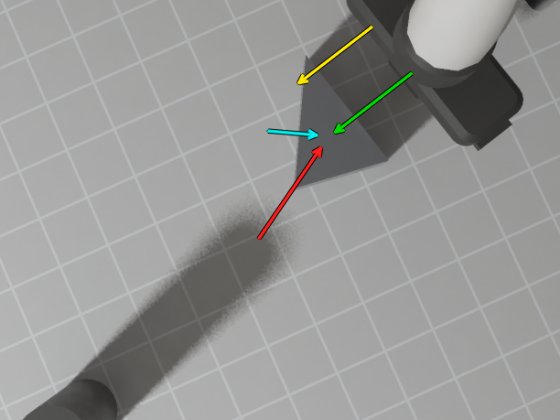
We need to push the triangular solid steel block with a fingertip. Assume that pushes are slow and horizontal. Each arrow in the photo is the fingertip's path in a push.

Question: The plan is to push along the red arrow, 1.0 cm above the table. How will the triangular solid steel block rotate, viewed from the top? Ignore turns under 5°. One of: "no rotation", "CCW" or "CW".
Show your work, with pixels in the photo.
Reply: The push goes from (259, 237) to (320, 148).
In the photo, it goes mostly up.
The center of mass is at (328, 137).
The push's line passes through the center of mass.
Pushing up, through the center of mass, slides it with almost no turn.
Answer: no rotation
